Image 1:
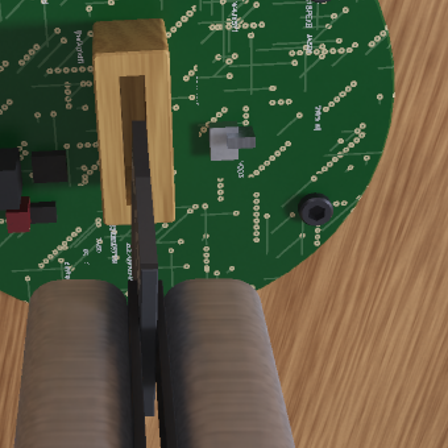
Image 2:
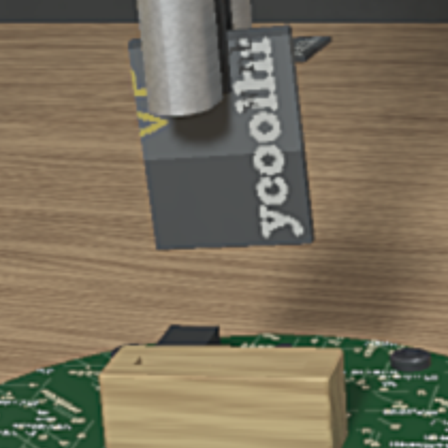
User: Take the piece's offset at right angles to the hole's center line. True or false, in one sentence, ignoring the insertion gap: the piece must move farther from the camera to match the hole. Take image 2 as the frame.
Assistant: True, it must move farther from the camera.

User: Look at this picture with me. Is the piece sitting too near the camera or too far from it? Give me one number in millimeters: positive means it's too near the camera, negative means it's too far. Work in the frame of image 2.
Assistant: +0.8 mm

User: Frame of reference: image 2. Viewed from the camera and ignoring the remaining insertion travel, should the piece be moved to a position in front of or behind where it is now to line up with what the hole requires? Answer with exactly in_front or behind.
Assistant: behind

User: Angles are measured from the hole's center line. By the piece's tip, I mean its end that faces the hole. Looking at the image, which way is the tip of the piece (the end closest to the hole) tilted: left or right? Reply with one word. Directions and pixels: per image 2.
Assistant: right

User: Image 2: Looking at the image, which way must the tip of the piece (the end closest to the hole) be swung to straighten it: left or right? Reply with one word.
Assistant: left

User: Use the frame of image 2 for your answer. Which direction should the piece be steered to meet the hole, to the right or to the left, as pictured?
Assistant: It should be steered to the left.

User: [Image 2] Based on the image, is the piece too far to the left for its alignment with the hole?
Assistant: No

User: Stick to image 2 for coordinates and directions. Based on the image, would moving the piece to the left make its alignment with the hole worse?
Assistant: No
